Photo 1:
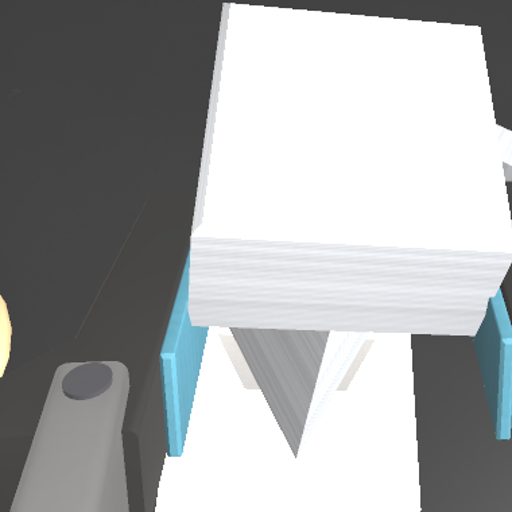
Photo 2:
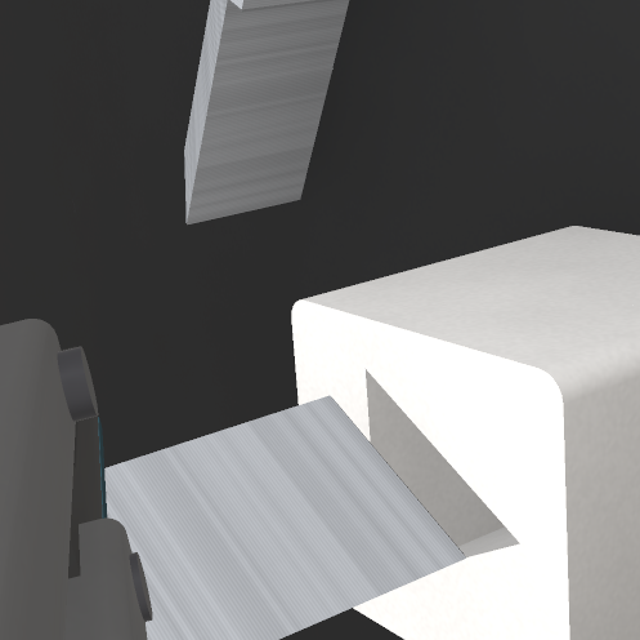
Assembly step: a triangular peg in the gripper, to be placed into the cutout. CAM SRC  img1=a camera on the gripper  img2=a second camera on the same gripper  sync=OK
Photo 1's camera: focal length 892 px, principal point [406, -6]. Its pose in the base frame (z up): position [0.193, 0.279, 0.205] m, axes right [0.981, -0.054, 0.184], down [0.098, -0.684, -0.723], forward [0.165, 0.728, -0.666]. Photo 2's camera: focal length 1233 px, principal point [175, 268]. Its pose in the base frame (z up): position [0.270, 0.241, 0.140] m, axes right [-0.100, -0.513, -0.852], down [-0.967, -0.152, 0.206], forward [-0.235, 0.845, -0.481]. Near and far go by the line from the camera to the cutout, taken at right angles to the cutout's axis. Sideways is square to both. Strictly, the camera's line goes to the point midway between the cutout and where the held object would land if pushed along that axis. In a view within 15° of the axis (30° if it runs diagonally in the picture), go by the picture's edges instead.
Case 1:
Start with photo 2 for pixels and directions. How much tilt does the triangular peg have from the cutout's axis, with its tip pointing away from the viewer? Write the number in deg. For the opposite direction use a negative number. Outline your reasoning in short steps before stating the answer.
Tip at [379, 512]
20 mm back along its center line: [237, 568]
If it were straight, that would be at [238, 567]
The difference has a component of 0.2 px away from the viewer
At about 4.23 px/mm, that's 0.2 / 4.23 = 0.0 mm
Its tail end leans asin(0.0 / 20) = 0° that way
Answer: 0

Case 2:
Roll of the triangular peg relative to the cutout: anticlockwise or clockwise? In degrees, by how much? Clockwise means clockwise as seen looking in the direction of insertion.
0 deg

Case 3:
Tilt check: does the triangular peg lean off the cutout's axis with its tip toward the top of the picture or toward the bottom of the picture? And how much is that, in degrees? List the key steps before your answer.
Tip at [379, 512]
20 mm back along its center line: [237, 568]
If it were straight, that would be at [238, 567]
The difference has a component of 0.1 px toward the bottom of the picture
At about 9.47 px/mm, that's 0.1 / 9.47 = 0.0 mm
Its tail end leans asin(0.0 / 20) = 0° that way
Answer: 0 deg

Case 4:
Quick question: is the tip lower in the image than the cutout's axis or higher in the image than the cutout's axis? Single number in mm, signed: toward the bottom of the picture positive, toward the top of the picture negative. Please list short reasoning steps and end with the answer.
Tip at [379, 512], cutout at [417, 496]
Gap along the axis ≈ 5.8 mm
Pushed straight in, it lands at [417, 497]
Its miss has a component of 1.2 px toward the bottom of the picture
Scale that way ≈ 8.67 px/mm
Offset = 1.2 / 8.67 = 0.1 mm
Answer: +0.1
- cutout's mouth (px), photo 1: [296, 382]
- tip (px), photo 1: [298, 367]
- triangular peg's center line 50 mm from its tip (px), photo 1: [337, 198]
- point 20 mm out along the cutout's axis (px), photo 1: [308, 327]
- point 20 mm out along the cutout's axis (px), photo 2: [280, 549]
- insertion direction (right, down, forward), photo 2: [0.85, -0.21, 0.48]
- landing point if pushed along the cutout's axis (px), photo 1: [295, 382]
